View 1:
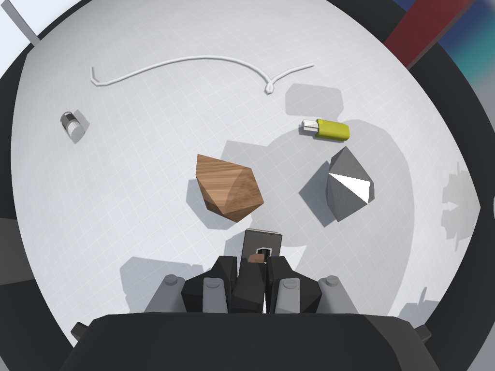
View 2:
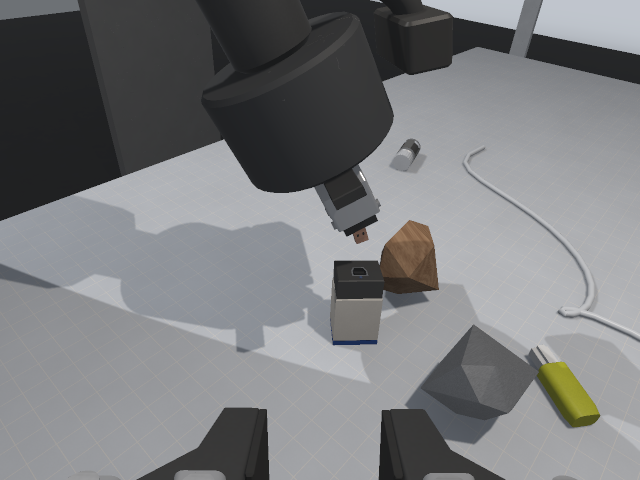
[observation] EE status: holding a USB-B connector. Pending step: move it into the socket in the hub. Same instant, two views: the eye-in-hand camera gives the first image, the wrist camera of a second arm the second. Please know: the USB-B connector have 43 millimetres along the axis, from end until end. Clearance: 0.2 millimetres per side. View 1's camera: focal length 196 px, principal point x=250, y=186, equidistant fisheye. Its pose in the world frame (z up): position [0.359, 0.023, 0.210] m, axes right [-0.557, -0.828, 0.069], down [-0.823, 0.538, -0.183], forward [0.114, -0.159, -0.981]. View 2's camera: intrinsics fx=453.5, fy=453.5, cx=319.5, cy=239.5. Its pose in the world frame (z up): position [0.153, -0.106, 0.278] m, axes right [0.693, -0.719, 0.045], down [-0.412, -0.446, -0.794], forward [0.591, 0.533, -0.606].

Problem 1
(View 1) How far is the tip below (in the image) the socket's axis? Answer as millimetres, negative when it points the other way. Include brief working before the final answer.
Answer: Tip at x=256, y=260, socket at x=263, y=255
Gap along the axis ≈ 21.3 mm
Pushed straight in, it lands at x=257, y=254
Its miss has a component of 0.9 px toward the top of the picture
Scale that way ≈ 1.55 px/mm
Offset = 0.9 / 1.55 = 0.6 mm
Final answer: -0.6
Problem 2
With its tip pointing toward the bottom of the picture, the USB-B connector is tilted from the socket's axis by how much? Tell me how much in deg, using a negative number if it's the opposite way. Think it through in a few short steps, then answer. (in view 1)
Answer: Tip at x=256, y=260
30 mm back along its center line: x=249, y=295
If it were straight, that would be at x=255, y=273
The difference has a component of 22.7 px toward the bottom of the picture
At about 2.44 px/mm, that's 22.7 / 2.44 = 9.3 mm
Its rear end leans asin(9.3 / 30) = 18° that way, so its tip points toward the top of the picture
Final answer: -18
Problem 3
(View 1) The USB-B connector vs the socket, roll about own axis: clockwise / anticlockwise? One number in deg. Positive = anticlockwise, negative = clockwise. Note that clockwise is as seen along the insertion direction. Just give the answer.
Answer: 8
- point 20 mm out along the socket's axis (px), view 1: x=264, y=260
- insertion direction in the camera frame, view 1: [0.05, 0.20, 0.98]
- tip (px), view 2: x=361, y=239
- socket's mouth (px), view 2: x=359, y=271
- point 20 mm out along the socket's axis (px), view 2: x=361, y=244
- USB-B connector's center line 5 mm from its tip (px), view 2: x=359, y=232
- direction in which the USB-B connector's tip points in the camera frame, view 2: [0.29, 0.83, 0.48]
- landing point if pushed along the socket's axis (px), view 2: x=358, y=268
